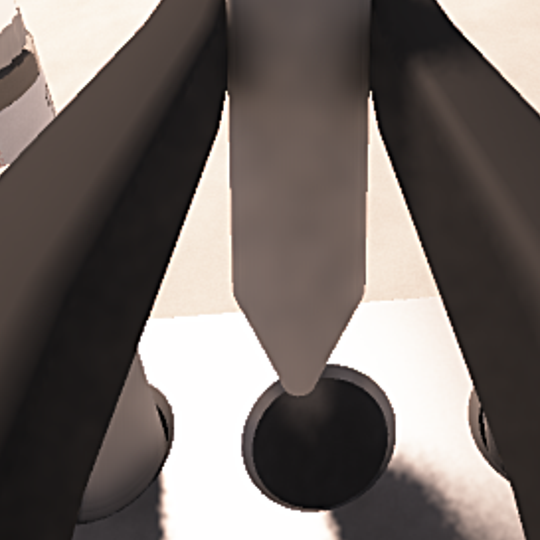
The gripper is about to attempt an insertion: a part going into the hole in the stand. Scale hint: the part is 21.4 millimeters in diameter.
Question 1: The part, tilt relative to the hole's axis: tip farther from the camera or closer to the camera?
Closer

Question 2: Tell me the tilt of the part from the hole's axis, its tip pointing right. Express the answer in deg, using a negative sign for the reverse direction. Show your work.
Tip at [298, 383]
50 mm back along its center line: [298, 107]
If it were straight, that would be at [242, 132]
The difference has a component of 61.6 px right
At about 6.72 px/mm, that's 61.6 / 6.72 = 9.2 mm
Its tail end leans asin(9.2 / 50) = 11° that way, so its tip points left
So: -11

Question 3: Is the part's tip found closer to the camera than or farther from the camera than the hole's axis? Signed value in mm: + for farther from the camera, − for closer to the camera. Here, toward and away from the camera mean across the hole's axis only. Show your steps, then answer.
Tip at [298, 383], hole at [318, 431]
Gap along the axis ≈ 9.0 mm
Pushed straight in, it lands at [307, 422]
Its miss has a component of 11.9 px farther from the camera
Scale that way ≈ 5.39 px/mm
Offset = 11.9 / 5.39 = 2.2 mm
So: 2.2

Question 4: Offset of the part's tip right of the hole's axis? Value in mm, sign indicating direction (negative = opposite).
-1.4
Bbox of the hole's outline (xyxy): [250, 371, 386, 501]
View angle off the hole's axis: 39 degrees
